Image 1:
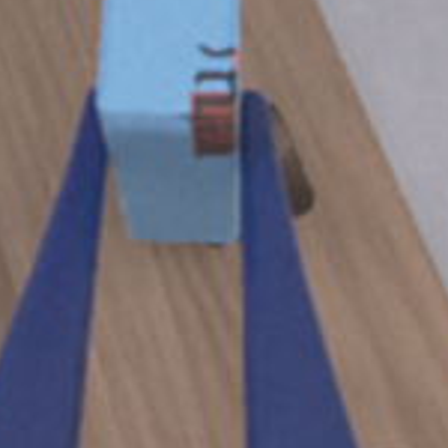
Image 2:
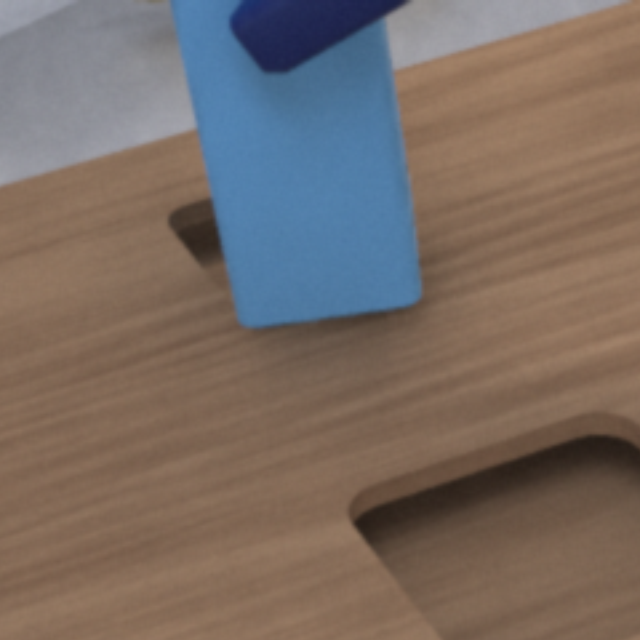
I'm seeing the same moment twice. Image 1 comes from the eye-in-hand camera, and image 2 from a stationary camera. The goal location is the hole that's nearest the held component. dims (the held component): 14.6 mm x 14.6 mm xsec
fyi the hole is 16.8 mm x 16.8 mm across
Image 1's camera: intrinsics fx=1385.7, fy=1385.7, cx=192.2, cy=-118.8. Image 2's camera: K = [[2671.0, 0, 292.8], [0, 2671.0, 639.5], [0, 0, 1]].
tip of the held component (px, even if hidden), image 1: (185, 190)
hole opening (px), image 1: (240, 172)
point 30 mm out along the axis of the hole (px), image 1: (254, 109)
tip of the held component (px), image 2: (328, 269)
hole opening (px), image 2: (290, 232)
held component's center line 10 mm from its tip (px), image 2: (310, 167)
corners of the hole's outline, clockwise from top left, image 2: (158, 213), (339, 158), (427, 253), (237, 313)
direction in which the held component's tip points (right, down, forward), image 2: [0.15, 0.70, 0.70]
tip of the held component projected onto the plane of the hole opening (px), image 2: (329, 280)
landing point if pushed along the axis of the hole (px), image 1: (185, 192)
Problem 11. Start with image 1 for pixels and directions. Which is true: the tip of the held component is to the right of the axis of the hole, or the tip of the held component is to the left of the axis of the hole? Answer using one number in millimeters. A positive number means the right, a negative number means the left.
-7
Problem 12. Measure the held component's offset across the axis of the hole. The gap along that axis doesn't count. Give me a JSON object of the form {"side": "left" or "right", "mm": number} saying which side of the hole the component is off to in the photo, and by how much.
{"side": "left", "mm": 7}
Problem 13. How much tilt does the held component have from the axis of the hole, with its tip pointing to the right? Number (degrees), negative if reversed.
3.2
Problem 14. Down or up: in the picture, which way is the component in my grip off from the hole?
down
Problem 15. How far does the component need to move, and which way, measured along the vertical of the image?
3 mm toward the top
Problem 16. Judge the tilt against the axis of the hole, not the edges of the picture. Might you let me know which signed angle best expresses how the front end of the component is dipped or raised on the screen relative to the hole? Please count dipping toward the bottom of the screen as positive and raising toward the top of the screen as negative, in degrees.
+5.1°
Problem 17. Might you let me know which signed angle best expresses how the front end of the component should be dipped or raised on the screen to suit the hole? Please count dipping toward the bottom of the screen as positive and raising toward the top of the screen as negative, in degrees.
-5.1°
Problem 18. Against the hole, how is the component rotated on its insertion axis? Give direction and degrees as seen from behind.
Clockwise 23.2°
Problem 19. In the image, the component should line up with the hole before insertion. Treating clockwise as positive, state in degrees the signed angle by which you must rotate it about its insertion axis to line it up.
-23.2°
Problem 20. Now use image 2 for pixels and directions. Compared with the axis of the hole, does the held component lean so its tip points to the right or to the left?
right
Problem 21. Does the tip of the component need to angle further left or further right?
Further left
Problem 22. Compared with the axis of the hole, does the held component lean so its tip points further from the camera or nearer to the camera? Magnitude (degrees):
3.3° further
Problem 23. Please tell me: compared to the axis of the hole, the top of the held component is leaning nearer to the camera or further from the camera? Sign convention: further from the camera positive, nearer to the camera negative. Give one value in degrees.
-3.3
